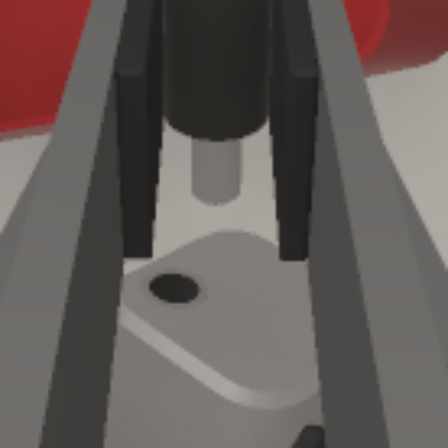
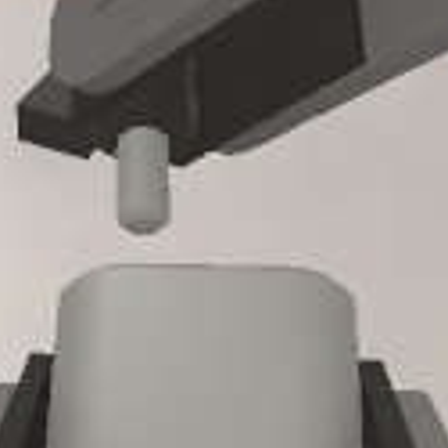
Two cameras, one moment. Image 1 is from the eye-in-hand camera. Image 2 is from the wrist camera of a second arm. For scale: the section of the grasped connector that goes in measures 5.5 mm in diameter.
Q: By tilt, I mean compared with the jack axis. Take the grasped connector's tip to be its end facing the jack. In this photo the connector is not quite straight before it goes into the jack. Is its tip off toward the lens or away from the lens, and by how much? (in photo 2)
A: Away from the lens, 7°
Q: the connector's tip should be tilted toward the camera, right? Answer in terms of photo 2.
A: yes
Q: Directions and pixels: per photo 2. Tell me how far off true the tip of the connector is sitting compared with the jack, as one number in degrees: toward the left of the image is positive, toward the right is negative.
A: -3°
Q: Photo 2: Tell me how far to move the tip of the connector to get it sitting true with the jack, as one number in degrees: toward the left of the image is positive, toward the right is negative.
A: 3°
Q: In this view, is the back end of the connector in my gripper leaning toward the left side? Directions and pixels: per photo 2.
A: Yes
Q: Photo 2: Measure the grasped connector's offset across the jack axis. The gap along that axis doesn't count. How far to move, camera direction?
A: 4.2 mm toward the camera.
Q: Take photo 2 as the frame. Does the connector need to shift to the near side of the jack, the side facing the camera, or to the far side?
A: near
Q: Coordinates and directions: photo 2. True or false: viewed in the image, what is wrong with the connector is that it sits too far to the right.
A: True
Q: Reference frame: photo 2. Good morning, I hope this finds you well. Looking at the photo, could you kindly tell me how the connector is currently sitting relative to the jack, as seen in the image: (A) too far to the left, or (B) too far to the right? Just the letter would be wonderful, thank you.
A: B
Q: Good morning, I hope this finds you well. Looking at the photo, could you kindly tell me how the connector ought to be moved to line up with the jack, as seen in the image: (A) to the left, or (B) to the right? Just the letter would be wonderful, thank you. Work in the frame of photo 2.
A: A
